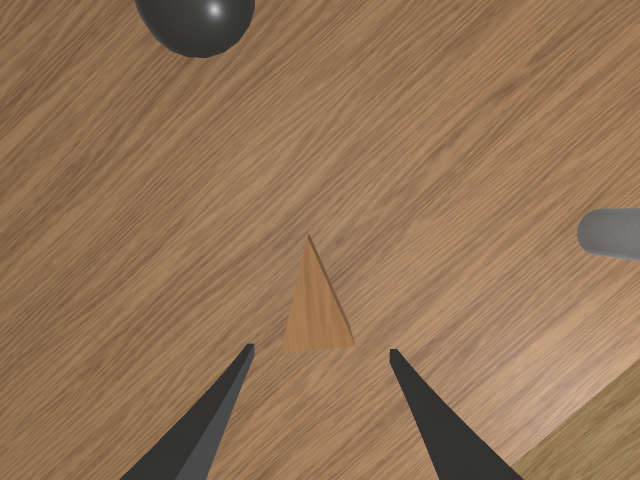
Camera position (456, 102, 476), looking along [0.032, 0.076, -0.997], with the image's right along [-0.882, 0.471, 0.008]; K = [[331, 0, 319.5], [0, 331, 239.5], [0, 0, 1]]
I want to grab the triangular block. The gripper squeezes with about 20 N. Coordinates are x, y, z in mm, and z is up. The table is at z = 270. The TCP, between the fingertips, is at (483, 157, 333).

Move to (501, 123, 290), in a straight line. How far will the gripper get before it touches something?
About 38 mm

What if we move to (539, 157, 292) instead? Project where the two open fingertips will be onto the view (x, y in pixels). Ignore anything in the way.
(182, 364) and (287, 368)

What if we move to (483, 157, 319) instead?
(259, 337) and (382, 342)
